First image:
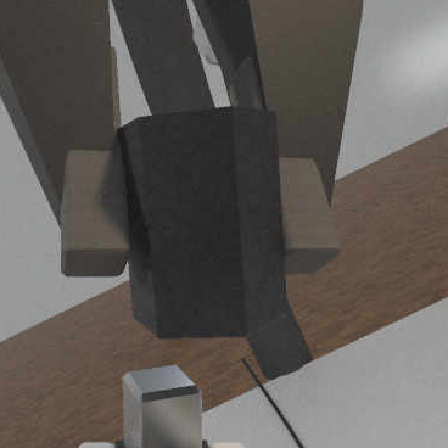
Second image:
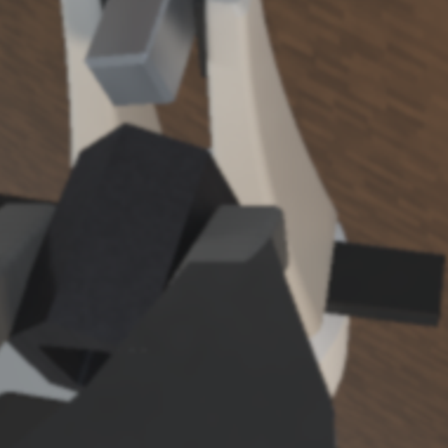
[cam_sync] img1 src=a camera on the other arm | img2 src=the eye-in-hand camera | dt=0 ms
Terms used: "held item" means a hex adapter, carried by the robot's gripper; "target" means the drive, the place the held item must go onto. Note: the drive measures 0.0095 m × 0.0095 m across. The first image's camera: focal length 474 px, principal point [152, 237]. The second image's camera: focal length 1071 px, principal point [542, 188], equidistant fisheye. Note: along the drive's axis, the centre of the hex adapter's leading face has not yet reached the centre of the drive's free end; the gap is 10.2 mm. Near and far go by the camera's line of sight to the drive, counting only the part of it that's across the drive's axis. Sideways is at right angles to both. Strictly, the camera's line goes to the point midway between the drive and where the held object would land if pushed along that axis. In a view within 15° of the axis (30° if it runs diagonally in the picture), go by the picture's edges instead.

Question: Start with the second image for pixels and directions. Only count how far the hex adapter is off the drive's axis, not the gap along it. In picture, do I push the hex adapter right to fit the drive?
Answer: No
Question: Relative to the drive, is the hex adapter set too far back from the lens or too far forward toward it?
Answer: Too far back from the lens, 1.5 mm.
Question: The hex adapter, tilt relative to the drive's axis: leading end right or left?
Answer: Right
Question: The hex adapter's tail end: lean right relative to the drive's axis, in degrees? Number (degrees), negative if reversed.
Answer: -4
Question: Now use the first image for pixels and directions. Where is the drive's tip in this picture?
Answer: [160, 378]
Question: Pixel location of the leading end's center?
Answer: [207, 317]
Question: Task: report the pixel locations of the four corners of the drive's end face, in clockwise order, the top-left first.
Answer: [127, 371], [176, 364], [196, 385], [142, 393]
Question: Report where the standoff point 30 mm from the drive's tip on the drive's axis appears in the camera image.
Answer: [157, 172]
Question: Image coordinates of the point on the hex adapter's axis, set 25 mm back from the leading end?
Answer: [194, 132]
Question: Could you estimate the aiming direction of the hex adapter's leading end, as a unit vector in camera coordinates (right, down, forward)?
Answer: [0.09, 0.99, 0.10]
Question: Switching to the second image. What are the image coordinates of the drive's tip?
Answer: [127, 85]
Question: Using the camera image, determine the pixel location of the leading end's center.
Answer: [160, 175]
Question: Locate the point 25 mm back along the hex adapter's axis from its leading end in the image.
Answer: [96, 357]
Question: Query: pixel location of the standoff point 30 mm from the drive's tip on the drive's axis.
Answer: [61, 297]
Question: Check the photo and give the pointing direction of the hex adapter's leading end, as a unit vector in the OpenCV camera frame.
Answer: [0.11, -0.81, 0.58]
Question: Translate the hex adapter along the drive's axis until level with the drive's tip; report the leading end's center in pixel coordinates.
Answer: [179, 109]
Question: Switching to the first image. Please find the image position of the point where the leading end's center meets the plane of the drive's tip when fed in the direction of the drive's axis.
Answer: [208, 387]
